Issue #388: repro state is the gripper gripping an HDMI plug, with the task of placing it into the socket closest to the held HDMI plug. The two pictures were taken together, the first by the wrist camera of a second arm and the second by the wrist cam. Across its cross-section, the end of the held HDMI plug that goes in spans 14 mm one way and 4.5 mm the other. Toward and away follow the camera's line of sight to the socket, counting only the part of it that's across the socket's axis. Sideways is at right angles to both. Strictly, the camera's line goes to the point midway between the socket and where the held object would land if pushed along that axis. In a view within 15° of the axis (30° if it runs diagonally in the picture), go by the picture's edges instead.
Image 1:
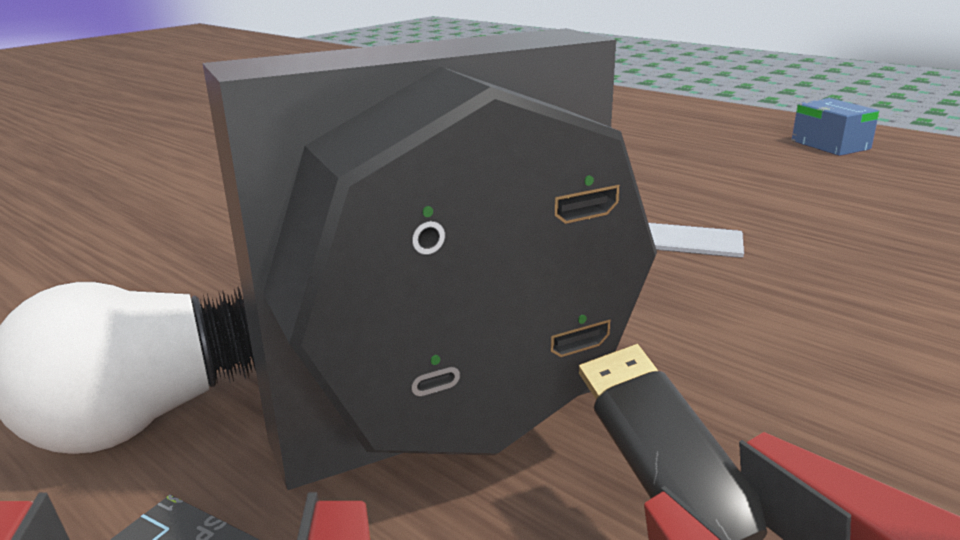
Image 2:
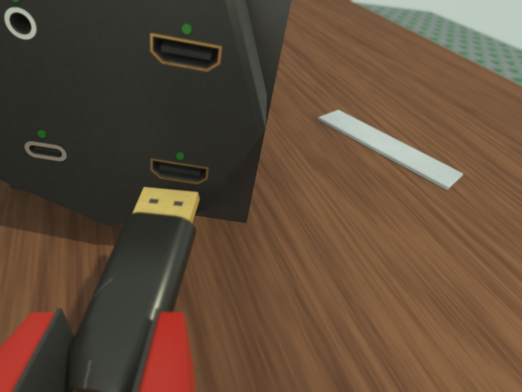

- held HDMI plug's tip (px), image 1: [607, 360]
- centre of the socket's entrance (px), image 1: [580, 339]
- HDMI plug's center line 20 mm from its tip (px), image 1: [657, 431]
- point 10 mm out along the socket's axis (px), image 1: [606, 360]
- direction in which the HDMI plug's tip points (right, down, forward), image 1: [-0.37, -0.61, 0.70]
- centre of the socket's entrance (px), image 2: [179, 172]
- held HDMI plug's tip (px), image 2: [172, 194]
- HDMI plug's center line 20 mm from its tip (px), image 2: [147, 264]
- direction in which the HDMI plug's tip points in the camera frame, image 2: [0.14, -0.77, 0.62]
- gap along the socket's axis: 10.0 mm
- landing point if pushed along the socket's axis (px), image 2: [180, 172]
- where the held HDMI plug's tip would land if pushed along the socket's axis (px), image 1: [581, 339]
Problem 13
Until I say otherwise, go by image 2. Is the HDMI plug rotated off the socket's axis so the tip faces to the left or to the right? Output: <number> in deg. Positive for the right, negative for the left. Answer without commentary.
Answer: 1
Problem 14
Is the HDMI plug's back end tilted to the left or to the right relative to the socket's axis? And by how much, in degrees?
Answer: 1 degree left
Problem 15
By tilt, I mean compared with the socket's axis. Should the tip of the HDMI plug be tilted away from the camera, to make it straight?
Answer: Yes
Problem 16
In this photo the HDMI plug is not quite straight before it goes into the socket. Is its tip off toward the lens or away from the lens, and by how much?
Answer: Toward the lens, 15°
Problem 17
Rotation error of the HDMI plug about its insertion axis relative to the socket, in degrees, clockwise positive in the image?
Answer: -10
